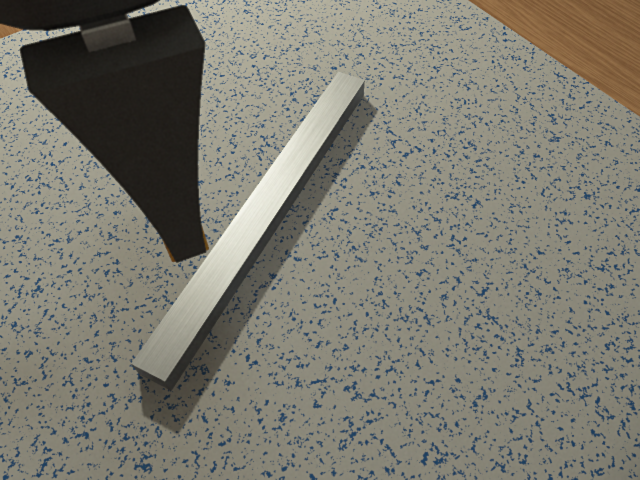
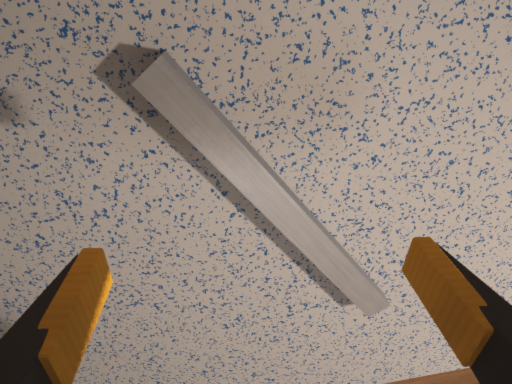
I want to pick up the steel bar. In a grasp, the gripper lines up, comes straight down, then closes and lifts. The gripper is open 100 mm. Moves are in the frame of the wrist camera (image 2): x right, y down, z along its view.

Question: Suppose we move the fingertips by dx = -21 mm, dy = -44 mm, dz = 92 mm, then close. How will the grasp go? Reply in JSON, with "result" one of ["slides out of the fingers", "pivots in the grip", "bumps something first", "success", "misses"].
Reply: {"result": "pivots in the grip"}
